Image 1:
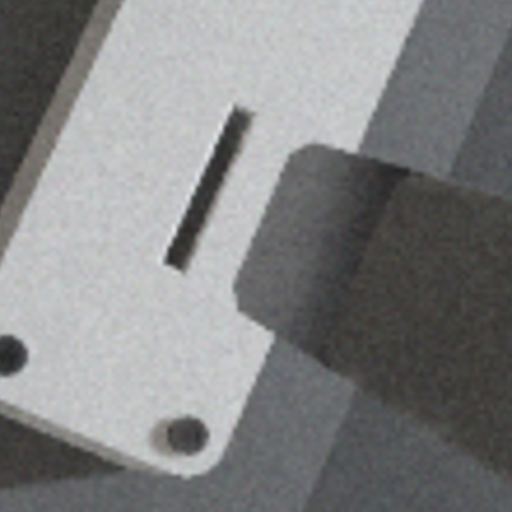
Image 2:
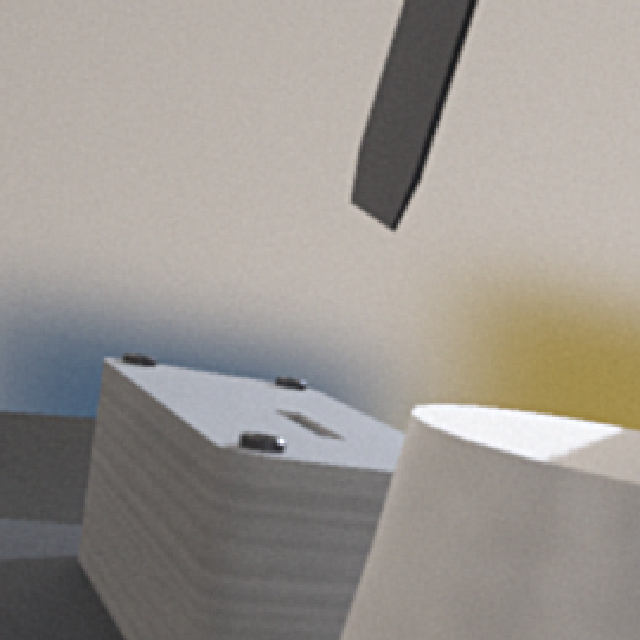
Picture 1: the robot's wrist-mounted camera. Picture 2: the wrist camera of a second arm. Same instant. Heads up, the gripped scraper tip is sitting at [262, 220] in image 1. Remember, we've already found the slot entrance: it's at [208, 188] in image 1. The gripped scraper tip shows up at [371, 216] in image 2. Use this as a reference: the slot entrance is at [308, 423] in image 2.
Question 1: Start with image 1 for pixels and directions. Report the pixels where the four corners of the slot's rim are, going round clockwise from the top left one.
[233, 106], [252, 116], [182, 271], [162, 262]

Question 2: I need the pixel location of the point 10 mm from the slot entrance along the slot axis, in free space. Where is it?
[225, 181]

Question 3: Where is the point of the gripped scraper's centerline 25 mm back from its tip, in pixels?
[320, 246]

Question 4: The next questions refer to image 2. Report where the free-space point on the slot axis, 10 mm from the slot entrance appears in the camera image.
[318, 357]

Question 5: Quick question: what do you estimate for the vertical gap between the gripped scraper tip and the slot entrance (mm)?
31.5

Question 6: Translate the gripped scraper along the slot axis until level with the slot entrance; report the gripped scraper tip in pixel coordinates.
[337, 433]

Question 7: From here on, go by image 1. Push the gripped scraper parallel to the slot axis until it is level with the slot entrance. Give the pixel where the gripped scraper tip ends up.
[203, 239]

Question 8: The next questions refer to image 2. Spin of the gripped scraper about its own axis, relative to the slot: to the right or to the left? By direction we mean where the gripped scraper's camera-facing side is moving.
right

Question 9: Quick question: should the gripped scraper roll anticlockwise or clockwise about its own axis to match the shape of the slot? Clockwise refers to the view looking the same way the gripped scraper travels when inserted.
clockwise

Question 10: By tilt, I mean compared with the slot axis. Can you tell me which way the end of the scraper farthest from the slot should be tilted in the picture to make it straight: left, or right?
Left

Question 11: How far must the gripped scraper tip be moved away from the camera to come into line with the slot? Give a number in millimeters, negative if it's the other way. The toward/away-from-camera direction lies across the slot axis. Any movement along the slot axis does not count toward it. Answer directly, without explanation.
5.6

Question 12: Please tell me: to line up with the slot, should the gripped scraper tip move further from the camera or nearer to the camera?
further

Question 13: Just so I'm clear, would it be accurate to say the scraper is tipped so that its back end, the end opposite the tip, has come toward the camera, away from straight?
Yes
